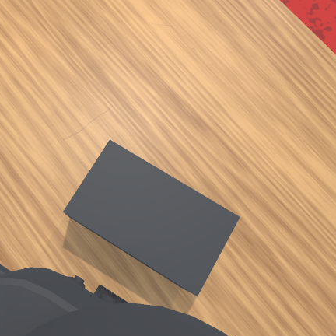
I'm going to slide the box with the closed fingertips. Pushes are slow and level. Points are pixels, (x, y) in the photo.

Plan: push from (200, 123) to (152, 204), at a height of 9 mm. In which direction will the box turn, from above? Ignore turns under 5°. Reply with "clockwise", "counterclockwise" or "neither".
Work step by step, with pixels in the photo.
In the photo, it goes mostly down.
The center of mass is at (146, 217).
The push's line passes through the center of mass.
Pushing down, through the center of mass, slides it with almost no turn.
Answer: neither
